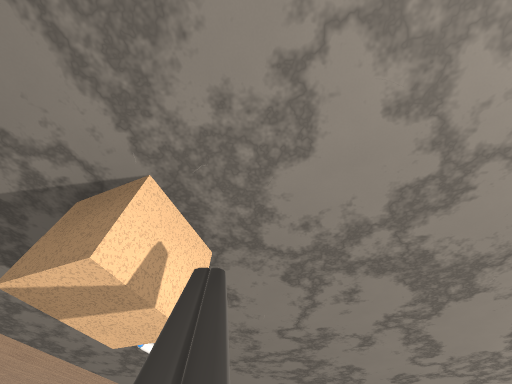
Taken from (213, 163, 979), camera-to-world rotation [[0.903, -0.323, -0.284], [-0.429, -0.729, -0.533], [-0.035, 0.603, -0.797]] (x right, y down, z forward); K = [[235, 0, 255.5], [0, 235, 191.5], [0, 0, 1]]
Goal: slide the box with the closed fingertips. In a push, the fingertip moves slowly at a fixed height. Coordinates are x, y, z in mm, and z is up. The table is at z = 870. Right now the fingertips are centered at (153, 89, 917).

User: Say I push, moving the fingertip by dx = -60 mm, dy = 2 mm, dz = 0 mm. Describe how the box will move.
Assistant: It slides along with almost no turn.

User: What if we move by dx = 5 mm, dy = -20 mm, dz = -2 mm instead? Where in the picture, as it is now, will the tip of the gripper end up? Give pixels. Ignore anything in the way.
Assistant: (241, 288)

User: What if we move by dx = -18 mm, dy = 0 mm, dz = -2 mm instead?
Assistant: (180, 276)

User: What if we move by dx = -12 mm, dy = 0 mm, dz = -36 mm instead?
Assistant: (205, 223)

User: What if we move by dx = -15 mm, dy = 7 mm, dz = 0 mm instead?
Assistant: (174, 271)

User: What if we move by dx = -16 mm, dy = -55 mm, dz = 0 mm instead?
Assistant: (236, 329)

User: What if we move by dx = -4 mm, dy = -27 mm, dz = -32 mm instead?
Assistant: (238, 252)
